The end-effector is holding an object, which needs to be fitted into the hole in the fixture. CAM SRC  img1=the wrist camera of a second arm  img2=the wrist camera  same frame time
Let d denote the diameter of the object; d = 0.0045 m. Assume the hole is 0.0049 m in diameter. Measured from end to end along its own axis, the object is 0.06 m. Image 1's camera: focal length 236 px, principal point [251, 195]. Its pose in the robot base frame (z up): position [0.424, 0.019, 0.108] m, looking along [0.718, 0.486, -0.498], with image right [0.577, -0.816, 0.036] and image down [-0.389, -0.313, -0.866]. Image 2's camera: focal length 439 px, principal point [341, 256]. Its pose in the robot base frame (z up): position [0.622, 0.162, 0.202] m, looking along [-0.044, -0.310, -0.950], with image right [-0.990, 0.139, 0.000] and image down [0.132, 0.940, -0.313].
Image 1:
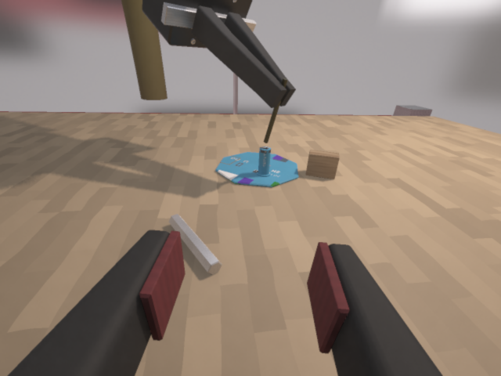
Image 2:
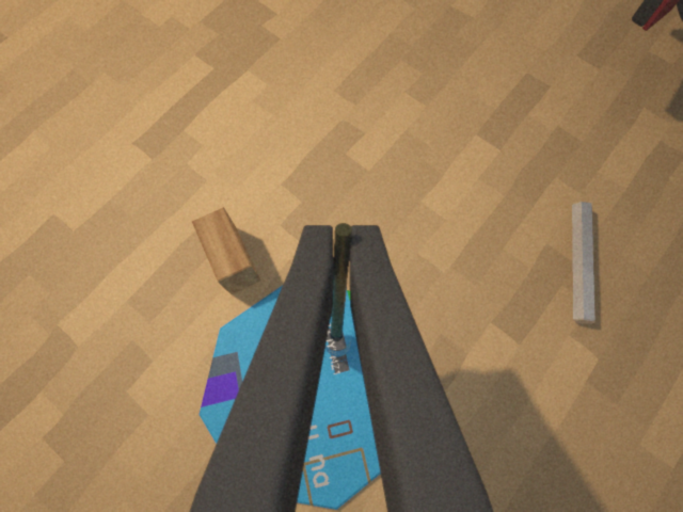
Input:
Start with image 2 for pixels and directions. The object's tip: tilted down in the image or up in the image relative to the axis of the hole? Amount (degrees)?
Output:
Down, 17°
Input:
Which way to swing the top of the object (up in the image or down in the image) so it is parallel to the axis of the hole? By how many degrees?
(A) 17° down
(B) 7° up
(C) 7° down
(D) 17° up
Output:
A
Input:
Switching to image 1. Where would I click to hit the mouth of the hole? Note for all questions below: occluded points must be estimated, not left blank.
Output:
[265, 148]
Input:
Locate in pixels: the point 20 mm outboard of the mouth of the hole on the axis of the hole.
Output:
[266, 128]
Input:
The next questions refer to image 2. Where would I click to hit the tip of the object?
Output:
[336, 332]
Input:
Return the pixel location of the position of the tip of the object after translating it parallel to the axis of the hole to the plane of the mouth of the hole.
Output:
[336, 334]
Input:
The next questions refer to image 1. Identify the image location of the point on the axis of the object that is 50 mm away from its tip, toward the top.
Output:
[281, 91]
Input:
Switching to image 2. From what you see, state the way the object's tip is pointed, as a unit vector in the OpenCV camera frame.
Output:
[-0.04, 0.58, 0.81]
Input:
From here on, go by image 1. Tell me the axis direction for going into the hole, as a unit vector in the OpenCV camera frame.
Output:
[-0.04, 0.87, 0.50]
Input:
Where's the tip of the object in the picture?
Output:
[265, 142]
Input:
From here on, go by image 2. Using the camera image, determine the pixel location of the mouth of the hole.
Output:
[336, 334]
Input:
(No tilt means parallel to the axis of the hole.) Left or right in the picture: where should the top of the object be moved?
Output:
Left
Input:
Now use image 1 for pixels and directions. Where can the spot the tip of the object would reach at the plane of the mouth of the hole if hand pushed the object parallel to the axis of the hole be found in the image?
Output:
[265, 148]
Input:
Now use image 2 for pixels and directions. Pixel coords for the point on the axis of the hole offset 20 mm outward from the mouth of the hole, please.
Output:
[336, 326]
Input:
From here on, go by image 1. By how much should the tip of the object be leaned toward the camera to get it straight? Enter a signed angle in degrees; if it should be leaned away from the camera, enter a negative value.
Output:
13°
